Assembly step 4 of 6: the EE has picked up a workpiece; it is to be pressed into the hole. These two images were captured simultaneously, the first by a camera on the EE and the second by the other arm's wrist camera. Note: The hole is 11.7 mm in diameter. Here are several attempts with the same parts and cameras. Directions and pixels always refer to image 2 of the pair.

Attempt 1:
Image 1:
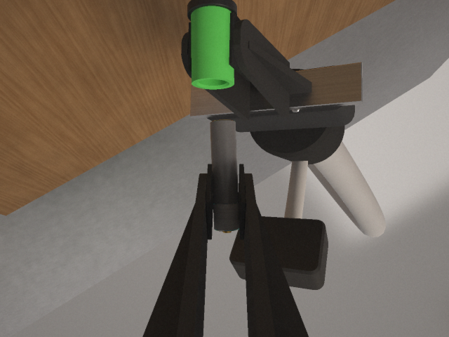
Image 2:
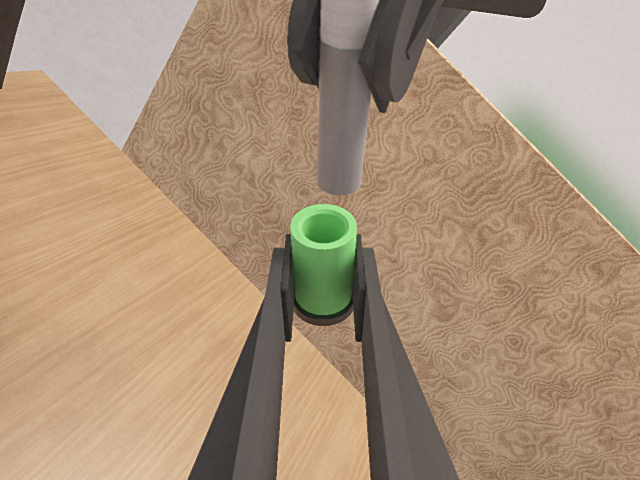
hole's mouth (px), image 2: (323, 225)
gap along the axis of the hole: 0.0153 m

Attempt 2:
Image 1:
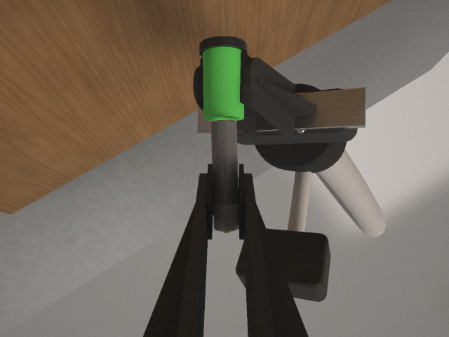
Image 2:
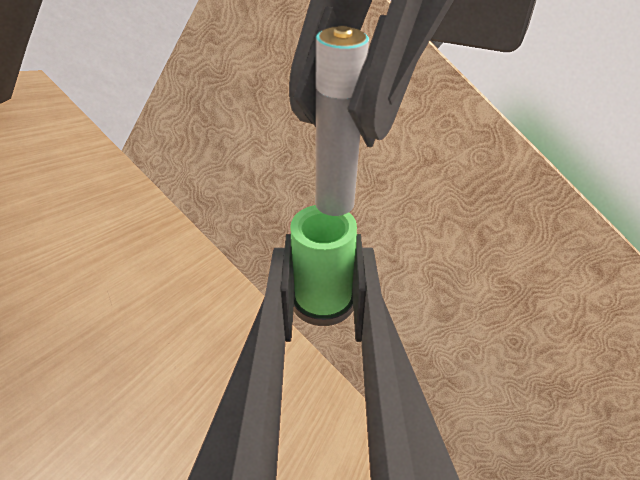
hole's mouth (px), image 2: (323, 225)
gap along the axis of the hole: 0.0020 m

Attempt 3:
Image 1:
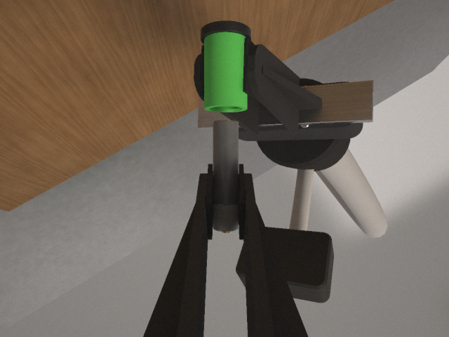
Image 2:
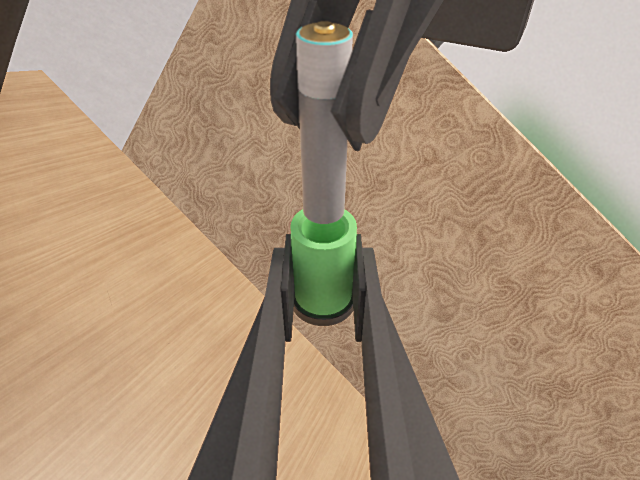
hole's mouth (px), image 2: (323, 225)
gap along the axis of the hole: 0.0050 m

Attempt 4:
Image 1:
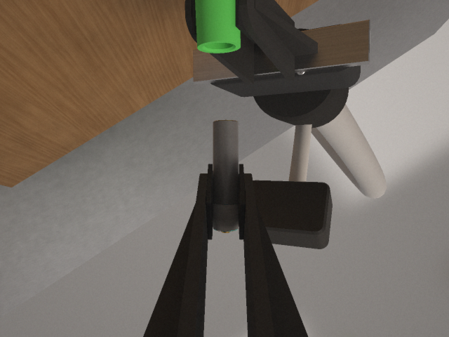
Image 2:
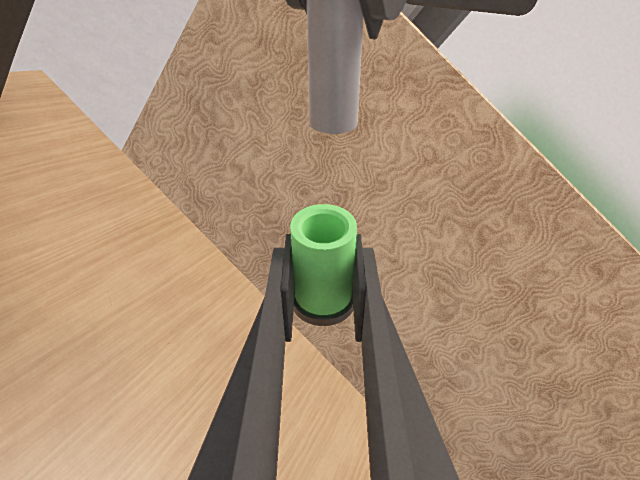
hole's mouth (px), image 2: (323, 225)
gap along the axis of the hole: 0.0293 m

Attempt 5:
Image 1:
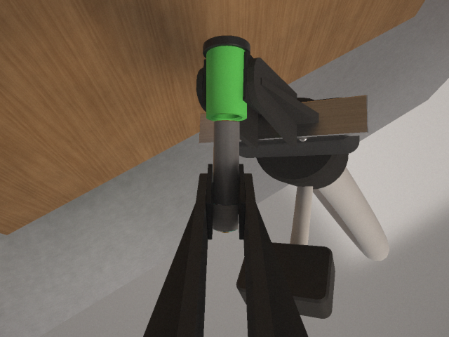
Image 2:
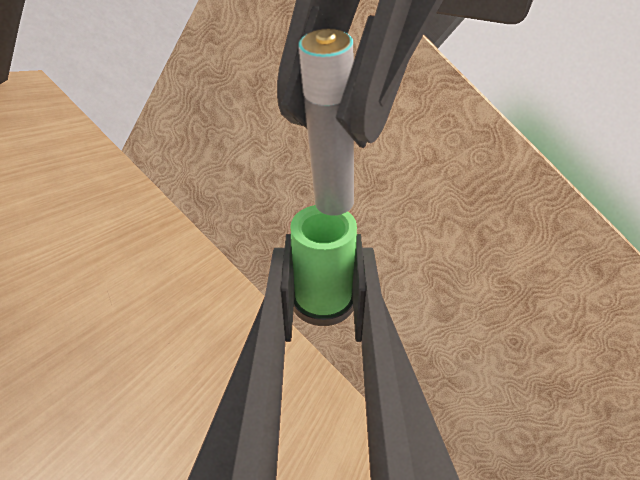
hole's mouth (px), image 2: (323, 225)
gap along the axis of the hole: 0.0029 m

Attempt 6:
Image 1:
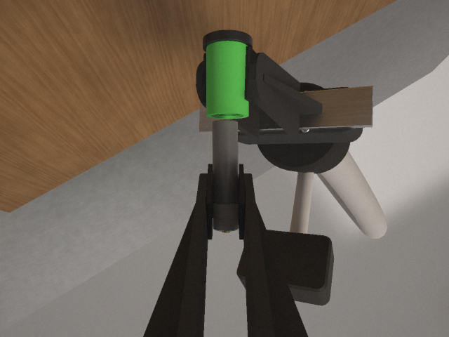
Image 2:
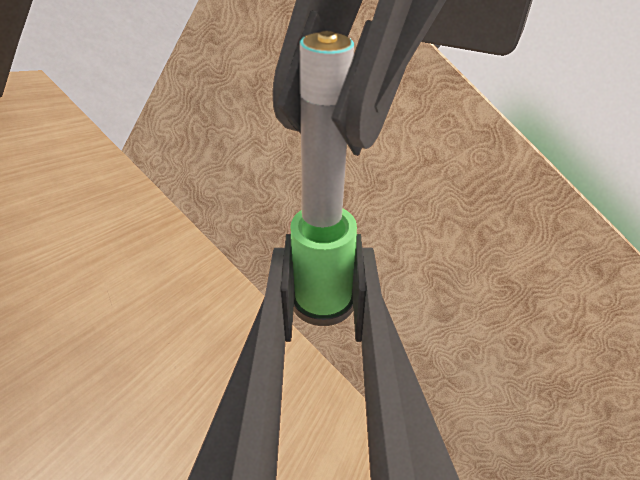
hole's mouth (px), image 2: (323, 225)
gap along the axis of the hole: 0.0023 m
